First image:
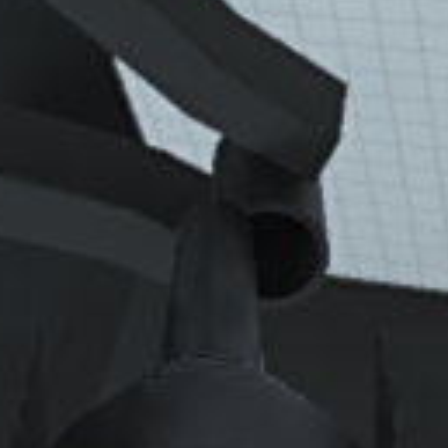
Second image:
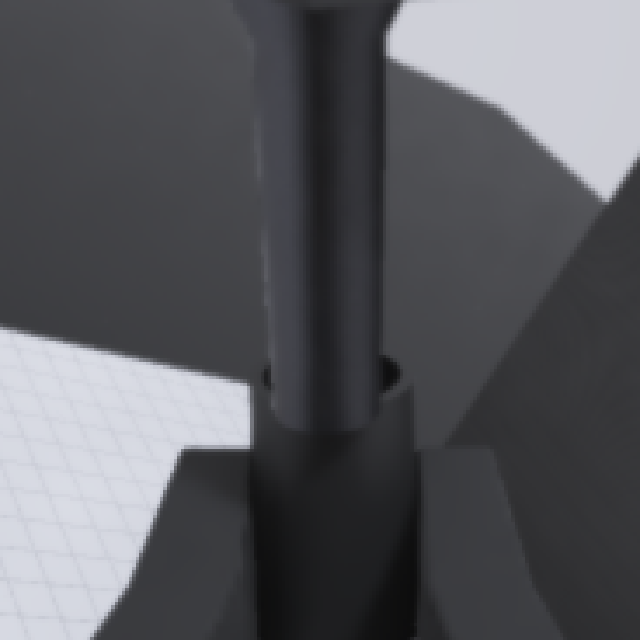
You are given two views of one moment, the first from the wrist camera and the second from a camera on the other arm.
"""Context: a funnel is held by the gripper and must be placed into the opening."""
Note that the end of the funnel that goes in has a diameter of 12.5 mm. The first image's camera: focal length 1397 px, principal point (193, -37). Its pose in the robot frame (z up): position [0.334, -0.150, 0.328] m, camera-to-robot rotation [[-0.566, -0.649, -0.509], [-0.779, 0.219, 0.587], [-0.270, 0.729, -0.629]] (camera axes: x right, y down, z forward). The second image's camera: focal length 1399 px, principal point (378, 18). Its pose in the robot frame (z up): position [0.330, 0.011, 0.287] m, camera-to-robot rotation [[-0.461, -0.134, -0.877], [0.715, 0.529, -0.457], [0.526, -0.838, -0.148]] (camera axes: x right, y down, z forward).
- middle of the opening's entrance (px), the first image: (269, 256)
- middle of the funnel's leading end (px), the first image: (215, 231)
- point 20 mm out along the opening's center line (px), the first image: (273, 341)
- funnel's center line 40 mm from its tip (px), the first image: (210, 418)
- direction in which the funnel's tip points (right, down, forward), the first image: [0.03, -0.33, 0.94]
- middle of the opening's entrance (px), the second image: (332, 374)
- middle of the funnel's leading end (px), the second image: (327, 409)
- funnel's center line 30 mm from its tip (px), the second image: (319, 97)
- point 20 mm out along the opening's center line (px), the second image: (327, 180)
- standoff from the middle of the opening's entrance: 0.1 mm
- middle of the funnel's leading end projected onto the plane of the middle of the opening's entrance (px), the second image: (327, 411)
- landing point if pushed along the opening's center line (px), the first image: (215, 231)
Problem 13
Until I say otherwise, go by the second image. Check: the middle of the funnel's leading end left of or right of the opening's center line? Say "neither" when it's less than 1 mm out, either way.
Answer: neither
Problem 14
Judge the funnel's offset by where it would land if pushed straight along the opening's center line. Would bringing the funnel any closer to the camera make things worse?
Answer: Yes
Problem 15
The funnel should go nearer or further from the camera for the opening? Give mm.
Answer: Further, 8.4 mm.
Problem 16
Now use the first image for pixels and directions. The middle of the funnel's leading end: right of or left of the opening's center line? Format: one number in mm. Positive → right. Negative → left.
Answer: -7.4
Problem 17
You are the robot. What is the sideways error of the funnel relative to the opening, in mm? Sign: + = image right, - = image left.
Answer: -7.4 mm
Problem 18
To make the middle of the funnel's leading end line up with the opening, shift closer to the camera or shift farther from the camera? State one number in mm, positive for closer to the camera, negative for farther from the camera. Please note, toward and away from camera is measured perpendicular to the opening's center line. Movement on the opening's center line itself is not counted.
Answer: -4.0
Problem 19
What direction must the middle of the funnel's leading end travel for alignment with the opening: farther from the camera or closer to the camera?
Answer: farther
